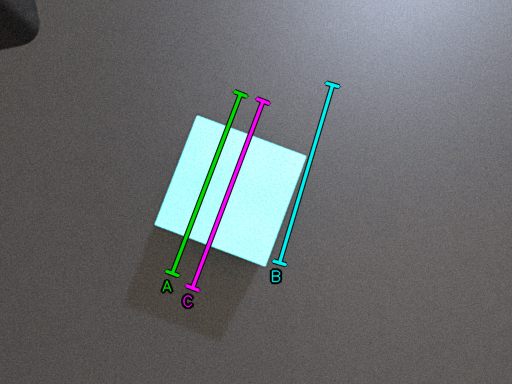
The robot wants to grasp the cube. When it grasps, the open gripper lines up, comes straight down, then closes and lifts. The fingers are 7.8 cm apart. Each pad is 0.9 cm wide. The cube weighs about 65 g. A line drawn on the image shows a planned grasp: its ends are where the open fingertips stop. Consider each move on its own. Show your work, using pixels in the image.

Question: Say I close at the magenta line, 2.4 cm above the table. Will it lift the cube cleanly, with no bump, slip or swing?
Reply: Open fingertips: (192, 287) and (262, 101)
Way in: clear.
The fingers overlap it by 1.8 cm from their tips.
Width at the pads: 4.0 cm
Once gripped, the pads press on it head-on.
Weight: about 65 g
Center of mass: (233, 194), 0.2 cm horizontally from the middle of where it's gripped
The pads can hold that.
Answer: Yes.

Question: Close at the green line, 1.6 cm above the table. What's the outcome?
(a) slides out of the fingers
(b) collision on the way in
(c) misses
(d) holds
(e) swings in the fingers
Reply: Open fingertips: (172, 273) and (240, 93)
Way in: clear.
The fingers overlap it by 2.6 cm from their tips.
Width at the pads: 4.1 cm
Once gripped, the pads press on it head-on.
Weight: about 65 g
Center of mass: (233, 194), 1.2 cm horizontally from the middle of where it's gripped
The pads can hold that.
Answer: d
